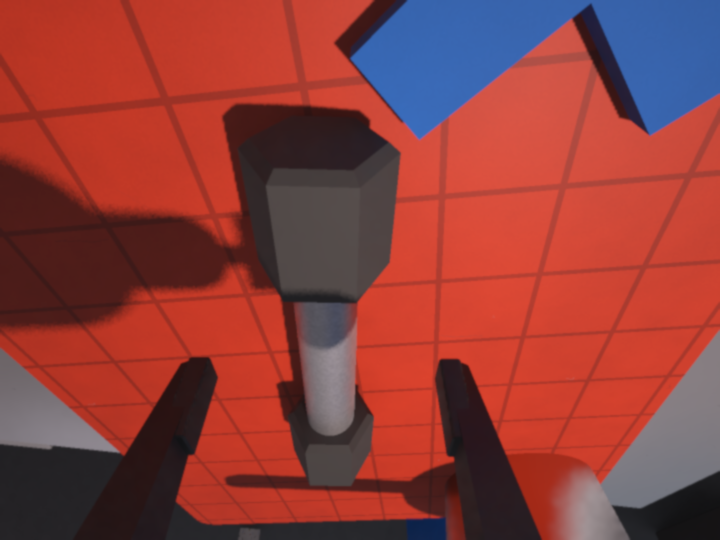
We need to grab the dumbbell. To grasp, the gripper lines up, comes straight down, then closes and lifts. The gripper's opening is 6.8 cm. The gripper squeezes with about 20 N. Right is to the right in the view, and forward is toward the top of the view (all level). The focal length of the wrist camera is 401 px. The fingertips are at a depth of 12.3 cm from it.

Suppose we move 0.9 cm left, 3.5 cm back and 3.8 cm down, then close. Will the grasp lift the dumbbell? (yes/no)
yes

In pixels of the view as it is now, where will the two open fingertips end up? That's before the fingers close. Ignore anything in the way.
(238, 339) and (394, 340)

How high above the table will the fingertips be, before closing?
1.4 cm
